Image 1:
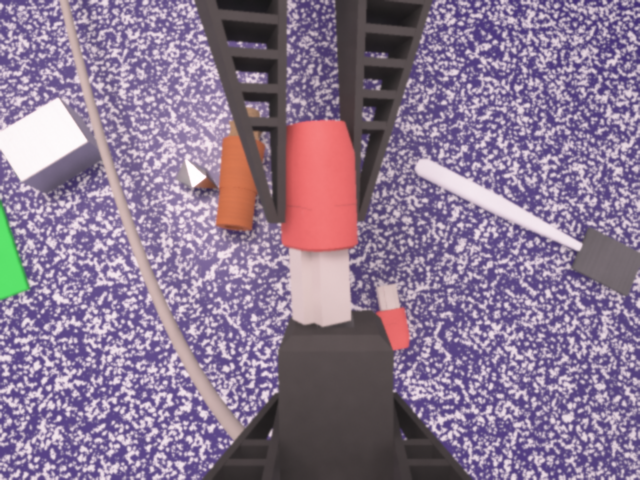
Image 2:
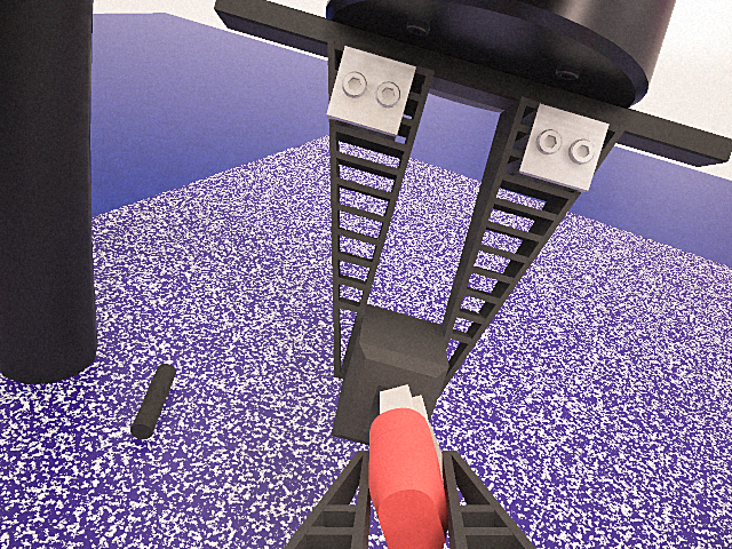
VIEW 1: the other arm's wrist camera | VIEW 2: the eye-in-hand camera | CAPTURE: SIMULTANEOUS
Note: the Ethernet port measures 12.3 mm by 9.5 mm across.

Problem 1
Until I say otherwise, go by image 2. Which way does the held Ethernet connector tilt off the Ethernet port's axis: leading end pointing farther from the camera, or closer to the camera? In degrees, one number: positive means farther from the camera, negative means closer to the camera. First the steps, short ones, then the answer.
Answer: If it were straight, the held Ethernet connector would be seen about 30° from end-on
It's seen about 28° from end-on
Its back end leans 30 - 28 = 2° closer to the camera, so its leading end points farther from the camera
Final answer: 2
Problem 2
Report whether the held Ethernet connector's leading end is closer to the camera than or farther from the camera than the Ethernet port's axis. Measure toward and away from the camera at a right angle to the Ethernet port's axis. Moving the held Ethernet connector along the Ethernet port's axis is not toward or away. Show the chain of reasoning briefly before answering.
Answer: Image 2: leading end at (400, 410), Ethernet port at (386, 412)
Image 1: leading end at (322, 317), Ethernet port at (335, 319)
Let g be the gap along the axis, d the offset away from image 2's camera, and s the offset to the right in image 2
s ≈ 3.2 mm
In image 2 it looks -0.6 mm out along the axis: 0.5 g + 0.86 d - 0.02 s = -0.6
In image 1 it looks 0.4 mm out along the axis: 0.97 g + 0.23 d - 0.06 s = 0.4
Solving: g = 0.9 mm, d = -1.1 mm
Final answer: Closer
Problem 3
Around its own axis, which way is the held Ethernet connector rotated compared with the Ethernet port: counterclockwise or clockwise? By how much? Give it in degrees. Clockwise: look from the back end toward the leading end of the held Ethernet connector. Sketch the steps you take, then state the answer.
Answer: Across its leading end, its midline runs from (381, 415) to (419, 405)
Matched to the Ethernet port, that would run from (381, 405) to (419, 415)
So it's rolled about 32° counterclockwise
Final answer: Counterclockwise, 32 degrees
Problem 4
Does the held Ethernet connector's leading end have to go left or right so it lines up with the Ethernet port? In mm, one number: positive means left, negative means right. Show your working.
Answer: Leading end at (400, 410), Ethernet port at (386, 412)
Gap along the axis ≈ 0.9 mm
Pushed straight in, it lands at (400, 408)
Its miss has a component of 14.2 px right
Scale that way ≈ 4.39 px/mm
Offset = 14.2 / 4.39 = 3.2 mm
Final answer: 3.2
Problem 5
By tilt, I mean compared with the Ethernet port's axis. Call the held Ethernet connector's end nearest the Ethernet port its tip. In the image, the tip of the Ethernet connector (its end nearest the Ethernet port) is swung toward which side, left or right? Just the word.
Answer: left
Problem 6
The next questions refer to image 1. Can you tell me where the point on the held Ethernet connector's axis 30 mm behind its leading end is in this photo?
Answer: (315, 170)
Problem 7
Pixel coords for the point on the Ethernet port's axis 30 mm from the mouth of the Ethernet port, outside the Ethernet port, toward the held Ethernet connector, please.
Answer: (334, 175)
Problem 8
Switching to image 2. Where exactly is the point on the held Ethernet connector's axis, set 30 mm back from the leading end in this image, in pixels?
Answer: (408, 492)
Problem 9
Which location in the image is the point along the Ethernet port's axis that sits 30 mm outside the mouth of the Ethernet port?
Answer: (382, 499)
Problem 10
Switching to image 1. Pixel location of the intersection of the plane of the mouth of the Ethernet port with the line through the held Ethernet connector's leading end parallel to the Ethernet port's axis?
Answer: (322, 322)
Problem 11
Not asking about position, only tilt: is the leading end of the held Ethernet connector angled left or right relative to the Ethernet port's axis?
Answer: Right
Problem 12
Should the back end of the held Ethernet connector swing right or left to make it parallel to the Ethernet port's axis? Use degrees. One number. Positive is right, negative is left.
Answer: 2
